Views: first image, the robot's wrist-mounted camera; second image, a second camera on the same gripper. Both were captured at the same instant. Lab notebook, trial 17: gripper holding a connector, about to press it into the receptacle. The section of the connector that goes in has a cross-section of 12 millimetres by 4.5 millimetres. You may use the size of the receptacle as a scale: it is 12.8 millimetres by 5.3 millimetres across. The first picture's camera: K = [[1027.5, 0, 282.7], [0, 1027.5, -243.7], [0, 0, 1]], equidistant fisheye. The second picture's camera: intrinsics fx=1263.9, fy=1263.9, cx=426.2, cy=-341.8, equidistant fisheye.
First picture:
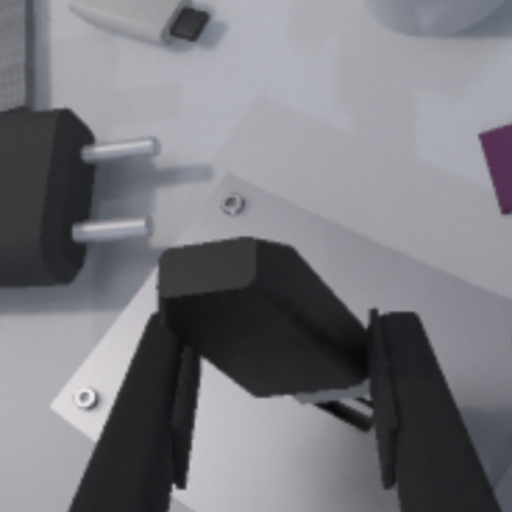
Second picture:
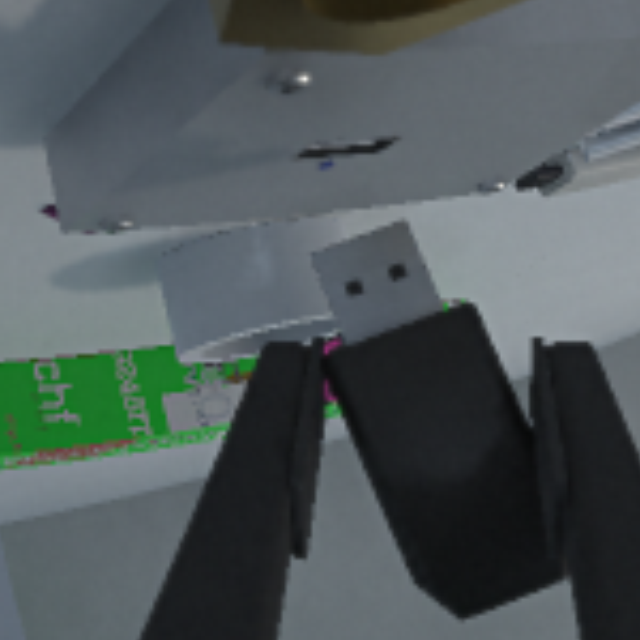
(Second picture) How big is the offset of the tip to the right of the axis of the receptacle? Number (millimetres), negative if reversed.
-1.8
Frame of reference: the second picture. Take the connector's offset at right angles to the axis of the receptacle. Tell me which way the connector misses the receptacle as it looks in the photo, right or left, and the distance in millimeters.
Left, 1.8 millimeters
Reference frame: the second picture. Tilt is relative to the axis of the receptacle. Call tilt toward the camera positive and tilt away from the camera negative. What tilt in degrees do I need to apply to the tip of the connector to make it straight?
-3°
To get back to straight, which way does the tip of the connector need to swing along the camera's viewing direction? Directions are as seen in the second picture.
Away from the camera
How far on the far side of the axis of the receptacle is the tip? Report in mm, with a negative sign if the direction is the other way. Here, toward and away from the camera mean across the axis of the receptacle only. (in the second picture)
-0.6
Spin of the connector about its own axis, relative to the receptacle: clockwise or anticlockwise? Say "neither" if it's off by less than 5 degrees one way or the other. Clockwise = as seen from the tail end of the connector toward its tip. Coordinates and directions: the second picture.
anticlockwise
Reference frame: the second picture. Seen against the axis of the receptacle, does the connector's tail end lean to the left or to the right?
right
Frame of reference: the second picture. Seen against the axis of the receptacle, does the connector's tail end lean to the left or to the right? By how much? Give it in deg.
right, 5 degrees
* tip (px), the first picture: (337,387)
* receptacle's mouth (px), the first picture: (343,404)
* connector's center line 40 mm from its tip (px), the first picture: (228,288)
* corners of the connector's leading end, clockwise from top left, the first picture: (301,379), (374,369), (375,395), (300,405)
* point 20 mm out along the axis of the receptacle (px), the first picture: (310,369)
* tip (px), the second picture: (358,238)
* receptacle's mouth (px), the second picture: (347,148)
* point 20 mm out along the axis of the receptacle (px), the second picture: (394,303)
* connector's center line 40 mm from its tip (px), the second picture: (491,547)
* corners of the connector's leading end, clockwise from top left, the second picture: (308,253), (406,217), (406,223), (311,258)
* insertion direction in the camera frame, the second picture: [-0.29, -0.76, 0.58]
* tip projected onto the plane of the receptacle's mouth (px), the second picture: (332,150)
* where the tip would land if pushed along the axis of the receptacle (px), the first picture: (354,406)
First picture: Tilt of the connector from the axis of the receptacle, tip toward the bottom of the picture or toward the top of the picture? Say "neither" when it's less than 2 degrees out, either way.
down
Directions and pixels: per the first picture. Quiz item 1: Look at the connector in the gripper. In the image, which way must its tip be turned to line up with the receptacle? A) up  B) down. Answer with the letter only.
A
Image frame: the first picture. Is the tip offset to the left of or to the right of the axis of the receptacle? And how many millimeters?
right, 1.8 mm
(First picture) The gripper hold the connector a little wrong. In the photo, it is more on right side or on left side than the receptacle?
Right side
